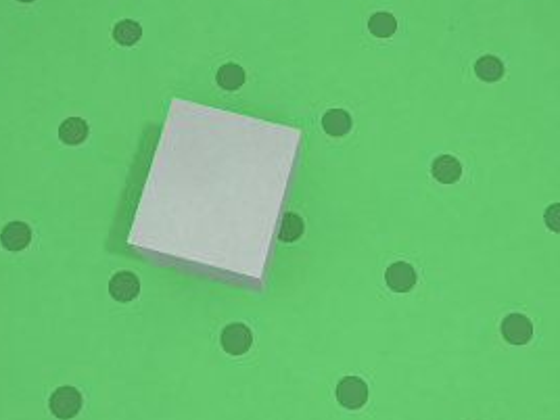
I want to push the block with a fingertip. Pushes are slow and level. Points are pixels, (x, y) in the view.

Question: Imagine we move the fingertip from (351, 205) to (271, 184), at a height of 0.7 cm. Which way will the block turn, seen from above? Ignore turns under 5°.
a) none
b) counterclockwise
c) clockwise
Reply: b
